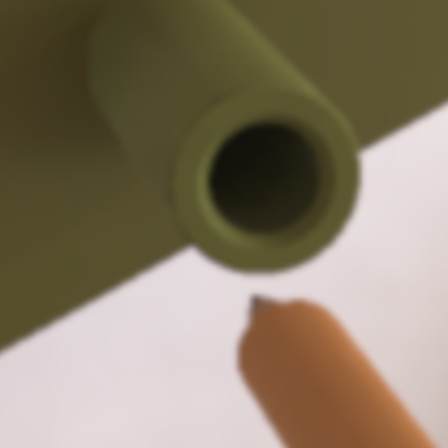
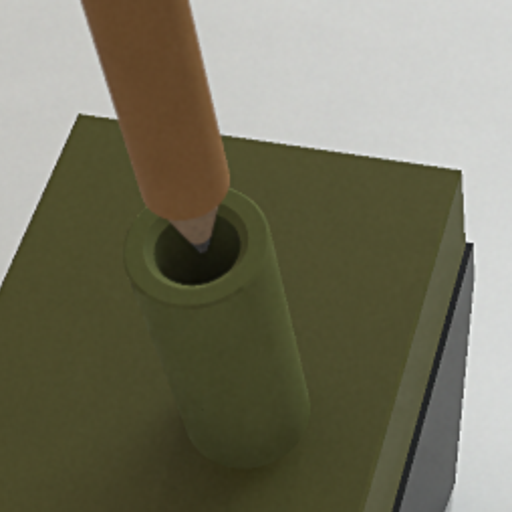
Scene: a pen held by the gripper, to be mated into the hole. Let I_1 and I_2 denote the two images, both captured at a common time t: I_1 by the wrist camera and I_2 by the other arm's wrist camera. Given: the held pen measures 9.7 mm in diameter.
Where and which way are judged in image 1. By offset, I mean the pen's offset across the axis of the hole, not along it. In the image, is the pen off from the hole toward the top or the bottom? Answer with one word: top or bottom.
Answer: bottom

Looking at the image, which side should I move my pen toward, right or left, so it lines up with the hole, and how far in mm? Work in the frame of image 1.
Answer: Right, 4 mm
